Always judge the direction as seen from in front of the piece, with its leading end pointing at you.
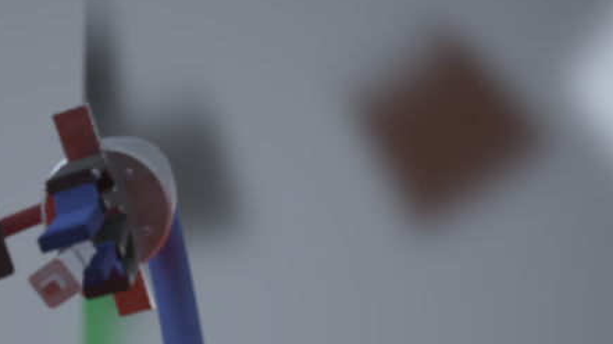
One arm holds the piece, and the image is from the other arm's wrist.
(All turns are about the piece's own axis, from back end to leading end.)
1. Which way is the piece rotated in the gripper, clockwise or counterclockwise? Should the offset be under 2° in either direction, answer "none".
counterclockwise
